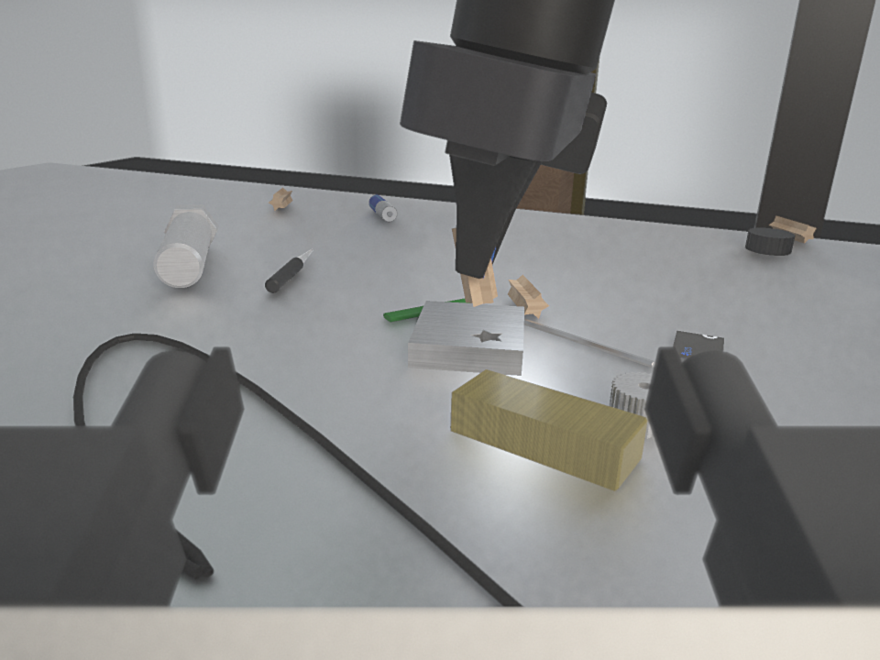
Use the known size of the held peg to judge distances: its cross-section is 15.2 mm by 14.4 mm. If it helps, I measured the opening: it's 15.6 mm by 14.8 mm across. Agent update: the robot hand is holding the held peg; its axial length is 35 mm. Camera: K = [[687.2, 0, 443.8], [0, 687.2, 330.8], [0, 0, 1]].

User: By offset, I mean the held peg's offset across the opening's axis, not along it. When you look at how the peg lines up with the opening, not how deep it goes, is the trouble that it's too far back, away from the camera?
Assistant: No

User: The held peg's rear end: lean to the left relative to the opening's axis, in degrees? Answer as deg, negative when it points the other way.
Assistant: +13

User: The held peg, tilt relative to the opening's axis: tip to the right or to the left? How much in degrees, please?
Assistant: right, 13°

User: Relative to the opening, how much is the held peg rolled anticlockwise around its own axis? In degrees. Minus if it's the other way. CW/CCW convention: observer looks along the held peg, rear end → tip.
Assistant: -9

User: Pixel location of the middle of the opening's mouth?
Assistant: [487, 336]

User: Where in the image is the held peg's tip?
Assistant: [482, 301]

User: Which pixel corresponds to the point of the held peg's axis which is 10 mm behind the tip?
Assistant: [478, 280]

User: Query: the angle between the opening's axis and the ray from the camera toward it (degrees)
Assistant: 68°

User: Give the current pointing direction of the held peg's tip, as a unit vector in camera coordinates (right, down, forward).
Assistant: [0.19, 0.92, 0.33]

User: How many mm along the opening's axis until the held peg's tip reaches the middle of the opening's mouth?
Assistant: 18.7 mm

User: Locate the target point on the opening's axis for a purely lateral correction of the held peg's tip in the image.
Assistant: [489, 299]

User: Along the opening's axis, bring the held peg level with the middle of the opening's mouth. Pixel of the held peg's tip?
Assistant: [480, 338]
